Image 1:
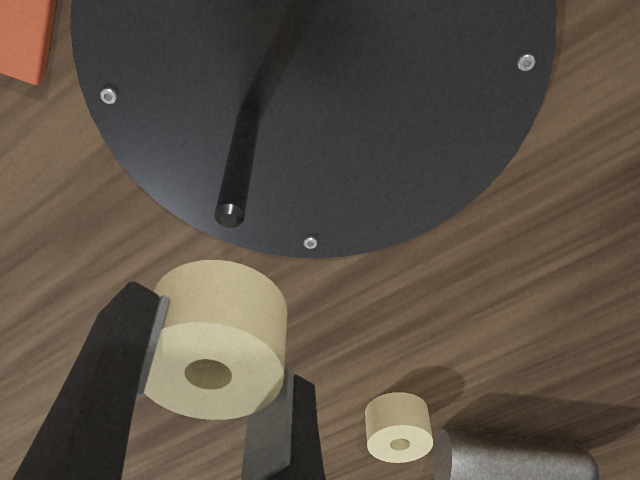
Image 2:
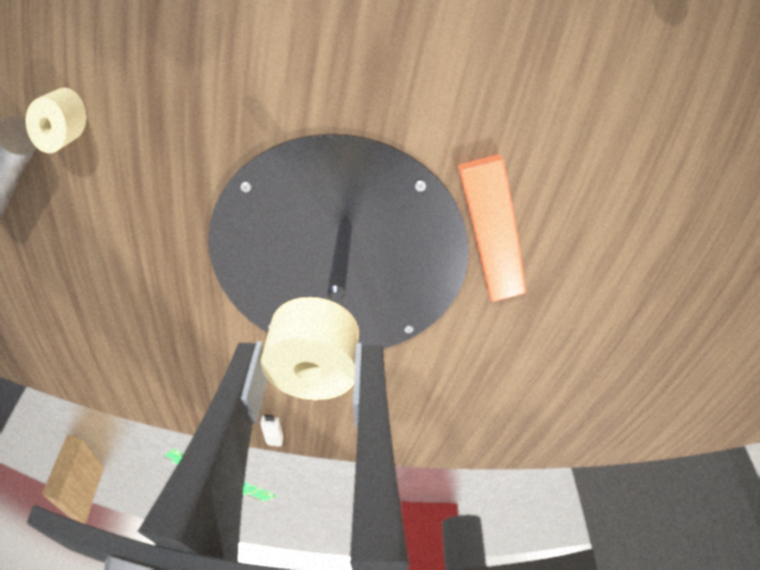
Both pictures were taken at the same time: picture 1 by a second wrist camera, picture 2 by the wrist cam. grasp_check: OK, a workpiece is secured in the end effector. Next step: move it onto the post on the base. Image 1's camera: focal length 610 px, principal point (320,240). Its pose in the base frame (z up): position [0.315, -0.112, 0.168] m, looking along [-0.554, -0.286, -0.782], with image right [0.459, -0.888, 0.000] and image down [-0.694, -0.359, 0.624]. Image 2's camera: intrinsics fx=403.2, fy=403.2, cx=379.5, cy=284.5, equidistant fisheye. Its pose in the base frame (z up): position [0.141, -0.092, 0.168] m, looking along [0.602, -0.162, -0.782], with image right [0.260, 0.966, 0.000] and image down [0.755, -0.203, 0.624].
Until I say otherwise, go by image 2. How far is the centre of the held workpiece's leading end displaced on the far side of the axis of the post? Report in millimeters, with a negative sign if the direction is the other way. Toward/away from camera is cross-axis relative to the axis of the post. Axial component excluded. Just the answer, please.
-4
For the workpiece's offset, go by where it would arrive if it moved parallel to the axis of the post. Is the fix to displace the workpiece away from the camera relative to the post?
Yes
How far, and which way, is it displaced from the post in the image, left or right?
5 mm left
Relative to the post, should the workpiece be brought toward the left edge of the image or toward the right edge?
It should be brought toward the right edge.
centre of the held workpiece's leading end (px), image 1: (219,310)
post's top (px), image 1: (228,220)
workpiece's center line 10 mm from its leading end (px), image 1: (213,346)
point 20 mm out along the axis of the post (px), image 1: (217,278)
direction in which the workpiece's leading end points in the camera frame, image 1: [0.00, -0.62, 0.78]
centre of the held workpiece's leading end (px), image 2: (314,330)
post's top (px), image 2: (335,296)
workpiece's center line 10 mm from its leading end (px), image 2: (311,353)
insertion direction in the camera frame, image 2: [0.00, -0.62, 0.78]
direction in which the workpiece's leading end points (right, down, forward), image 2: [0.00, -0.62, 0.78]
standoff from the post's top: 23 mm
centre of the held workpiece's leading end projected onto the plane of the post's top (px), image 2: (322,286)
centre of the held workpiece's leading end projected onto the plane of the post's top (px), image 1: (232,242)
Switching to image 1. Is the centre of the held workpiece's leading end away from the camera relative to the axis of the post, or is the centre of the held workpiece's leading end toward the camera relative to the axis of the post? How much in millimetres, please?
away, 6 mm
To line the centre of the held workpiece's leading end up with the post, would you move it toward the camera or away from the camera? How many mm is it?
toward, 6 mm
